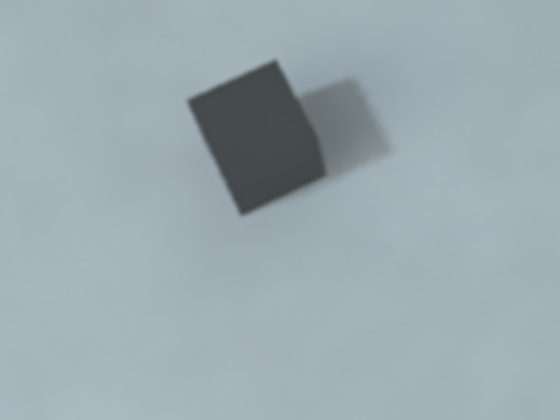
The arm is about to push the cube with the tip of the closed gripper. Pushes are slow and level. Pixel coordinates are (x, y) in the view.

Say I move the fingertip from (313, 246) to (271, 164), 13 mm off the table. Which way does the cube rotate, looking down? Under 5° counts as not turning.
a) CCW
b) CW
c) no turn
c
